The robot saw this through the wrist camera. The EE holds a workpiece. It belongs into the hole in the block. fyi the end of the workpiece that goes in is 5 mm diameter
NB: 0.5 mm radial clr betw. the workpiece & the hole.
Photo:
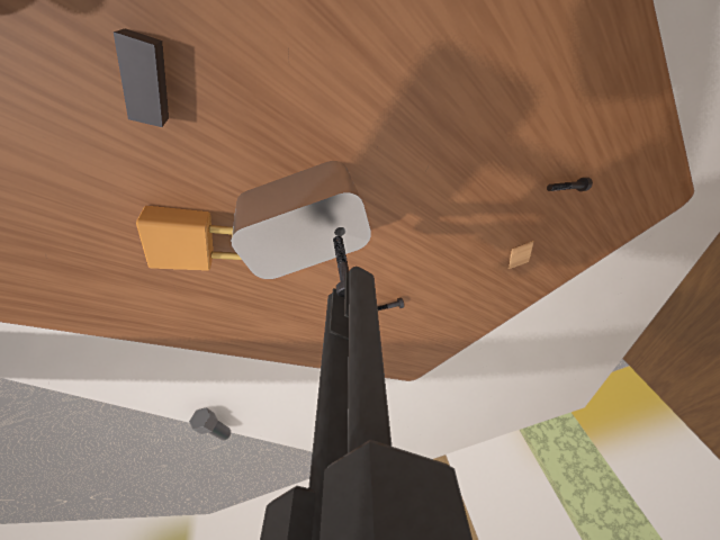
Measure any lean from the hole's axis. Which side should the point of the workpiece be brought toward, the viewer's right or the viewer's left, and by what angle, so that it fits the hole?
The viewer's left, 5°
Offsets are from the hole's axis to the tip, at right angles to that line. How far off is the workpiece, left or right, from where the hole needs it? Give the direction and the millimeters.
2.1 mm left
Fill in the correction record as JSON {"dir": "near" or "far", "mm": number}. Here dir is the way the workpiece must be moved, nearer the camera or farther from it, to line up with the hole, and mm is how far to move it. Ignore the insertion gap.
{"dir": "far", "mm": 2.1}
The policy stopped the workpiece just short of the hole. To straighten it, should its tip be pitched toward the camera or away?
Its tip should be pitched away from the camera.
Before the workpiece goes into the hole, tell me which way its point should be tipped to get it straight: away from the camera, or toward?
Away
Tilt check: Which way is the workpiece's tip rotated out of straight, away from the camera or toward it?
The tip is rotated 13° toward the camera.
